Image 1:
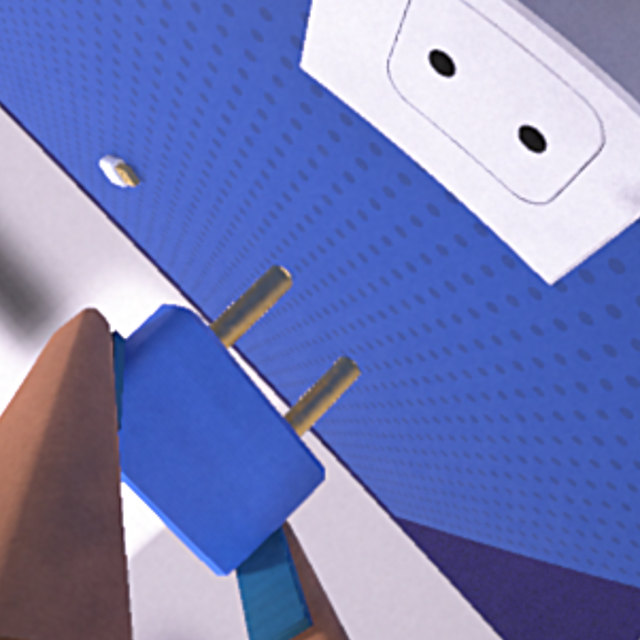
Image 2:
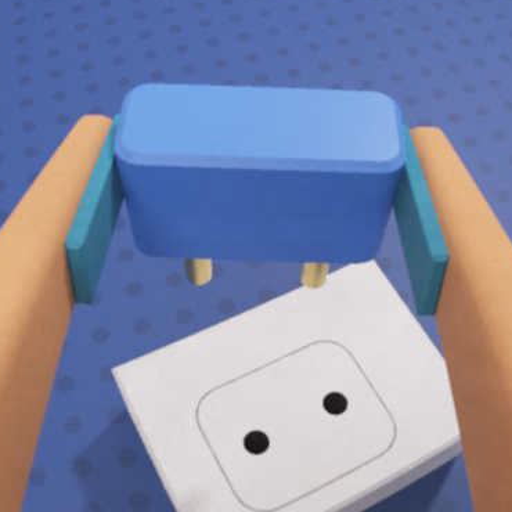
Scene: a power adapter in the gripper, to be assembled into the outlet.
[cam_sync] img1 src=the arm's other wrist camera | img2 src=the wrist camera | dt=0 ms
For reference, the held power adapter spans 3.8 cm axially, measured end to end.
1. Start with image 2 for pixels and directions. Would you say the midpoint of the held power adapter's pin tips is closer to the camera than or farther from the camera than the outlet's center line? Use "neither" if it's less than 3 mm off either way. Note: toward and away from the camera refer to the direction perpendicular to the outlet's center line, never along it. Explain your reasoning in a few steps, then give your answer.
Image 2: tip at (255, 277), outlet at (296, 422)
Image 1: tip at (319, 320), outlet at (487, 100)
Let g be the gap along the axis, d the offset away from image 2's camera, and s the offset to the right in image 2
s ≈ -10.3 mm
In image 2 it looks 22.3 mm out along the axis: 0.33 g + 0.94 d + 0.1 s = 22.3
In image 1 it looks 41.1 mm out along the axis: 0.76 g + 0.58 d - 0.3 s = 41.1
Solving: g = 42.4 mm, d = 9.9 mm
Final answer: farther
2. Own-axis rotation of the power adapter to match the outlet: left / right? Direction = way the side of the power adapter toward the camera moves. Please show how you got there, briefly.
Across its tip, its midline runs from (186, 274) to (325, 279)
Matched to the outlet, that would run from (192, 304) to (316, 250)
So it's rolled about 29° left
Final answer: right
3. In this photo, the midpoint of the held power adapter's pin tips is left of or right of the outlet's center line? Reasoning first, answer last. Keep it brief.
Tip at (255, 277), outlet at (296, 422)
Gap along the axis ≈ 42.6 mm
Pushed straight in, it lands at (252, 375)
Its miss has a component of 48.5 px left
Scale that way ≈ 4.69 px/mm
Offset = 48.5 / 4.69 = 10.3 mm
Final answer: left
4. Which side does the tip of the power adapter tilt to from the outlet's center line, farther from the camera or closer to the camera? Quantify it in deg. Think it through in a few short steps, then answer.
Tip at (255, 277)
30 mm back along its center line: (259, 162)
If it were straight, that would be at (259, 162)
The difference has a component of 0.0 px farther from the camera
At about 5.84 px/mm, that's 0.0 / 5.84 = 0.0 mm
Its tail end leans asin(0.0 / 30) = 0° that way
Final answer: 0 degrees
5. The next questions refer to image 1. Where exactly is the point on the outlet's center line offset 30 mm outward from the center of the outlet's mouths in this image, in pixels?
(377, 217)
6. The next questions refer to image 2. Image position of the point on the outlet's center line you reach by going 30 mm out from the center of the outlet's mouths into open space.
(307, 368)
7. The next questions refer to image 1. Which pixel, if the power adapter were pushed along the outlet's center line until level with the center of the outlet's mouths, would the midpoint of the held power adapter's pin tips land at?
(473, 154)
